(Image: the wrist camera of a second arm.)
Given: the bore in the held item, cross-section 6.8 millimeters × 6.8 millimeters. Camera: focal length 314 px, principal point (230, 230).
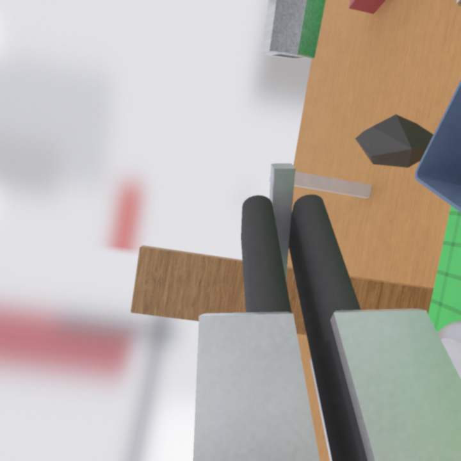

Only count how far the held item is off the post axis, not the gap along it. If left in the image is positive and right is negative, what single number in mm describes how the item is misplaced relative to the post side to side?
+0.8 mm
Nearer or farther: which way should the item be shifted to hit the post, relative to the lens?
Nearer
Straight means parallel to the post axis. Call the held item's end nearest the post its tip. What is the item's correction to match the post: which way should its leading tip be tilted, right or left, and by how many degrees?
Right, 6 degrees
